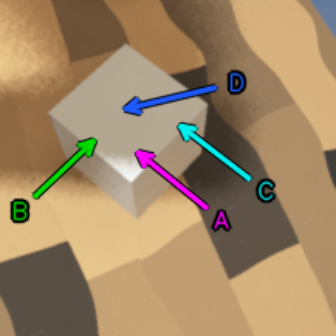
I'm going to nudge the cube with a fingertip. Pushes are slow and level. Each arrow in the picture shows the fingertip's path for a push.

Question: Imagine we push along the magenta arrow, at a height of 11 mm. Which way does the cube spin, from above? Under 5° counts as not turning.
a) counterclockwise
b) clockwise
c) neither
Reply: c
